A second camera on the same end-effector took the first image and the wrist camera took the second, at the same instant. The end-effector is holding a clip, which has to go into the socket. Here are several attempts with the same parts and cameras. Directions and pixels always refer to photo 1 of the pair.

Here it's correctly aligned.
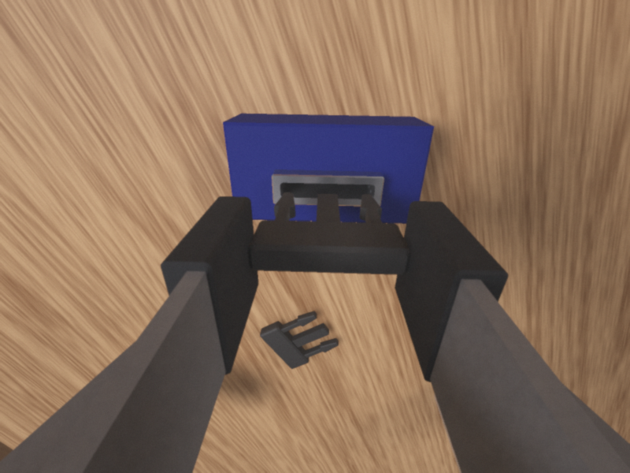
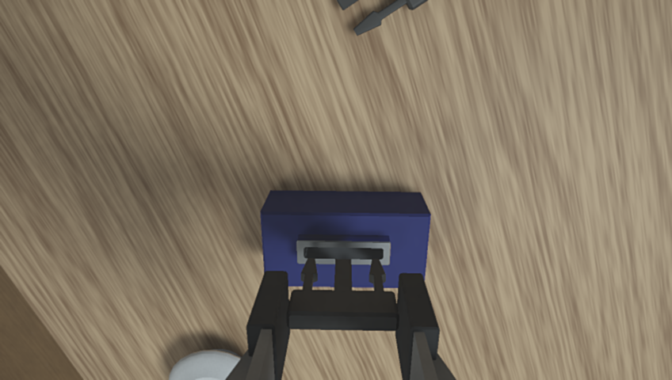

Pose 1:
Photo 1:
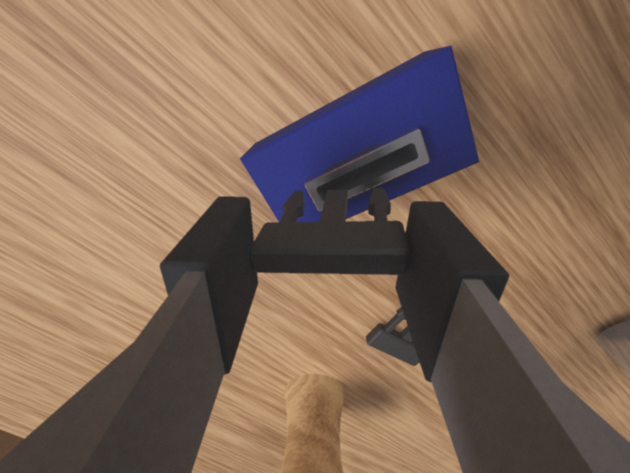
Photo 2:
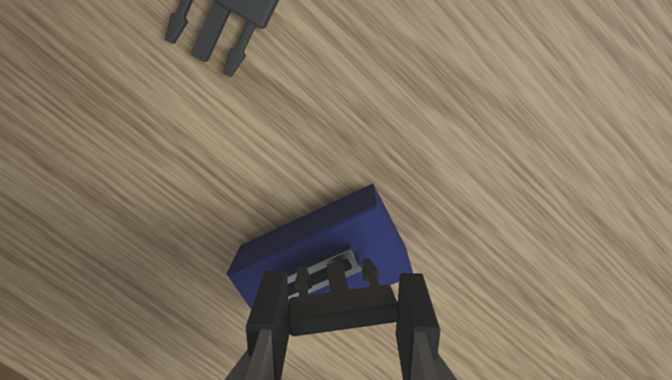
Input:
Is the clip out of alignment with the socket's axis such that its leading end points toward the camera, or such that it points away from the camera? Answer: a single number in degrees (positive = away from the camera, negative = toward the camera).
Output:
-1
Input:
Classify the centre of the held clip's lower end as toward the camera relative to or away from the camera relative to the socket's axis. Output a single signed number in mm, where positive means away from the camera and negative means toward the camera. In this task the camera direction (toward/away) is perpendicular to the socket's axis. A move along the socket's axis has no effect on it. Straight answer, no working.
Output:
4.2
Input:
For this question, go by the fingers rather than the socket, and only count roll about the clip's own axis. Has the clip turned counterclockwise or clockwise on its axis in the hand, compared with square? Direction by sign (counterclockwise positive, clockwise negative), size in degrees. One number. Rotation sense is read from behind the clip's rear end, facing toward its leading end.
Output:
6
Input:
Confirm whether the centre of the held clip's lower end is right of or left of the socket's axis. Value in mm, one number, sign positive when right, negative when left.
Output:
-10.5
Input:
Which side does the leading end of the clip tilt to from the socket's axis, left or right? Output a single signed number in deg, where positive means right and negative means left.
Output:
7
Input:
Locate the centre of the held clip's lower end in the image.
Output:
(337, 195)
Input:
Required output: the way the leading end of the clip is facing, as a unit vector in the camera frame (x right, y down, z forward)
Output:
[0.14, -0.53, 0.84]
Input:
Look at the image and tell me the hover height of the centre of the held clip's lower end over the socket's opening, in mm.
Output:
1.9

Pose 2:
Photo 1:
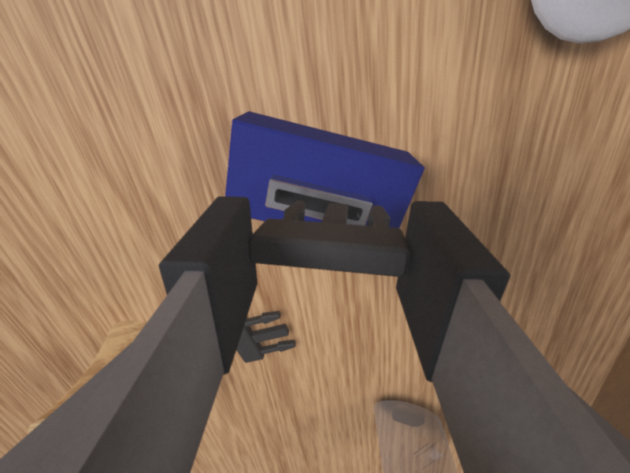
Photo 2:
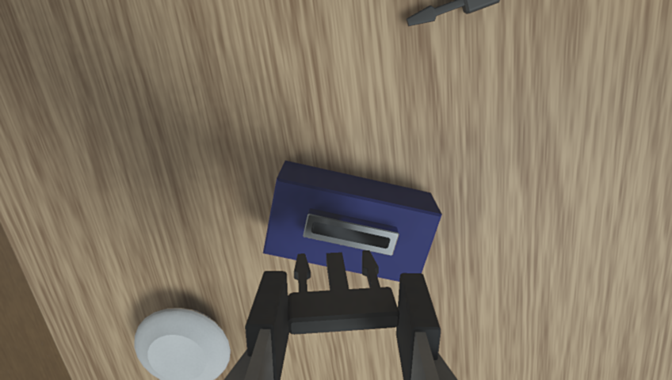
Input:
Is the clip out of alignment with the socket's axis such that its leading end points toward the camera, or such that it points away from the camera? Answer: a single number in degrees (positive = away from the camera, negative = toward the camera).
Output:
7
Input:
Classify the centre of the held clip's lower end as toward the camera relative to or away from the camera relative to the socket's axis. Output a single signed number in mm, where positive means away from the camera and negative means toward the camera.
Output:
-3.2
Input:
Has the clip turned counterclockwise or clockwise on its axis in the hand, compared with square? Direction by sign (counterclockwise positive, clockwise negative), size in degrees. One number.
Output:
0
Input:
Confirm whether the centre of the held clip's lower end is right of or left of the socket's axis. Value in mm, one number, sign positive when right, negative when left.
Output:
7.1
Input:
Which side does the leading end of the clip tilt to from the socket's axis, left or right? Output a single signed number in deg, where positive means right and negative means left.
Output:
7
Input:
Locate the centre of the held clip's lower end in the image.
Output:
(338, 209)
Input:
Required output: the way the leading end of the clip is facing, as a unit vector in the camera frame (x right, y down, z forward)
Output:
[0.15, -0.37, 0.92]
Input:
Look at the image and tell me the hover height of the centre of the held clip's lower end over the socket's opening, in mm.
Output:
11.7
